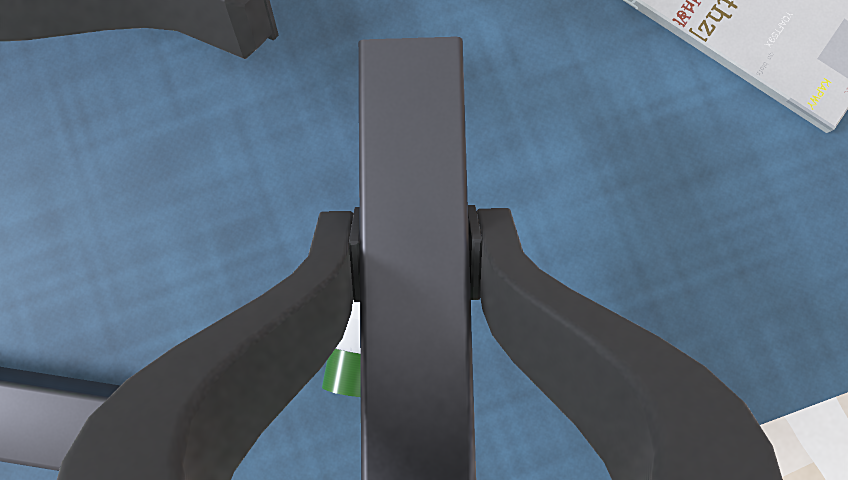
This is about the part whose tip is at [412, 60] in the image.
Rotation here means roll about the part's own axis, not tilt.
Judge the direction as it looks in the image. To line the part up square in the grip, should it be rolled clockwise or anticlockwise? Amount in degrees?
clockwise, 2°
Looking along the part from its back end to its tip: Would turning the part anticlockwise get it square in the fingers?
no
